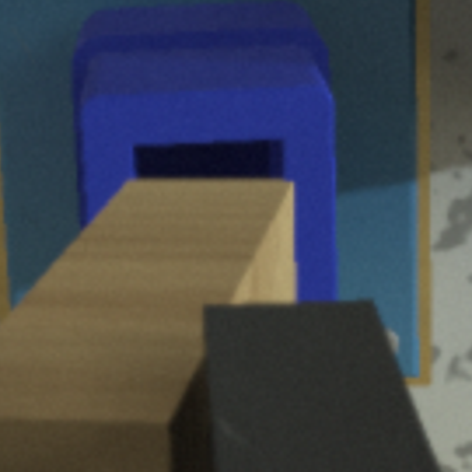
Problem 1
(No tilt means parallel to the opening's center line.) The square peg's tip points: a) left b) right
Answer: b
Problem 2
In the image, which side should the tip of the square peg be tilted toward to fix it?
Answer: Left
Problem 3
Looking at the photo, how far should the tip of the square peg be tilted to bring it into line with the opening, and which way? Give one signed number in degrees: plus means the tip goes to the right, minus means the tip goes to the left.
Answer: -10.1°
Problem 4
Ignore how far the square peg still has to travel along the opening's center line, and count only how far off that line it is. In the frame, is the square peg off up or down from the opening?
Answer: up
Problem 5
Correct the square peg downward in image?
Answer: Yes
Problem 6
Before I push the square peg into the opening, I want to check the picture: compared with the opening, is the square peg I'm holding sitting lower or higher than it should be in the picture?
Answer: higher
